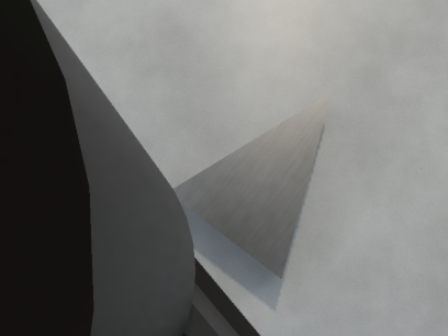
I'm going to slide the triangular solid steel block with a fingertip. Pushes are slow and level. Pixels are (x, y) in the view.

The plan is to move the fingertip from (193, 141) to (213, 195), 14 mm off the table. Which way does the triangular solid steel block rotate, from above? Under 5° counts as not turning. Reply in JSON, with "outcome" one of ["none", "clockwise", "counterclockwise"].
{"outcome": "counterclockwise"}
